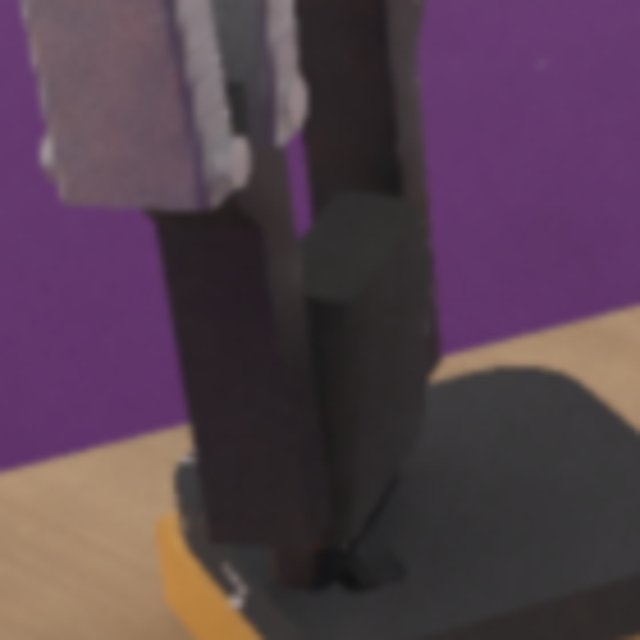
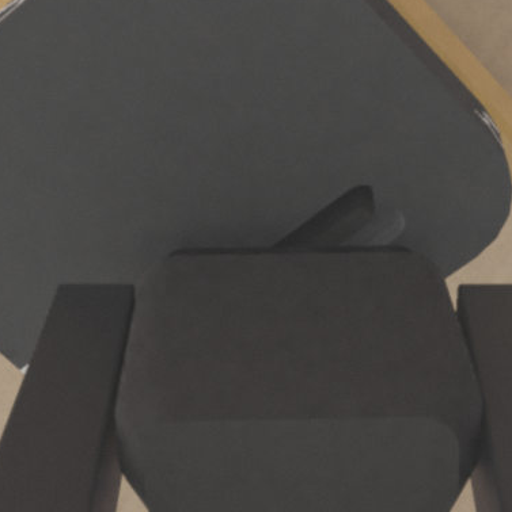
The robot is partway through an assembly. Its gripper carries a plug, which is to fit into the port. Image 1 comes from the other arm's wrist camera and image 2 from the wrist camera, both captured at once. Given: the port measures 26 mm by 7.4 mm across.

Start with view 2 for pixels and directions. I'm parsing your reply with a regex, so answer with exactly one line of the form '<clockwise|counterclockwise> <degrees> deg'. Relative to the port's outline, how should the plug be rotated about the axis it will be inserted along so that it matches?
counterclockwise 40.8 deg

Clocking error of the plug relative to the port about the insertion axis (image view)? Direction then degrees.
CW 40.8 deg

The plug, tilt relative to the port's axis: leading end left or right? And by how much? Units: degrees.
left, 1.7 degrees

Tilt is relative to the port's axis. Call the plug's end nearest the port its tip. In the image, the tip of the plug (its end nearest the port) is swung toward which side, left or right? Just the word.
left

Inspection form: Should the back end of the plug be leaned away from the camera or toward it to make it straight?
The back end should be leaned 9.2° away from the camera.

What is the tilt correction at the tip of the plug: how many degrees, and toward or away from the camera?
9.2° toward the camera
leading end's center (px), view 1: (335, 528)
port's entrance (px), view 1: (335, 536)
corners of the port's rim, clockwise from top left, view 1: (260, 498), (323, 480), (414, 577), (348, 596)
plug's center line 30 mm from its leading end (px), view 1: (345, 277)
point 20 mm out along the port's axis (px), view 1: (314, 366)
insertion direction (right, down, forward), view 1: [0.07, 0.87, 0.49]
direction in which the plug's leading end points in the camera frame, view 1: [-0.08, 0.83, 0.55]
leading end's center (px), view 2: (290, 277)
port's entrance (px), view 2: (291, 272)
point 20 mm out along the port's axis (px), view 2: (291, 404)
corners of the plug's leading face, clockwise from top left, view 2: (162, 247), (417, 243), (416, 307), (164, 311)
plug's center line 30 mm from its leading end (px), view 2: (300, 446)
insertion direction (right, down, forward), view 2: [0.00, -0.38, 0.92]
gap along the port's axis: 1 mm
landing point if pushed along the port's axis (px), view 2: (290, 272)
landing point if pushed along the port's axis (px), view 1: (336, 536)
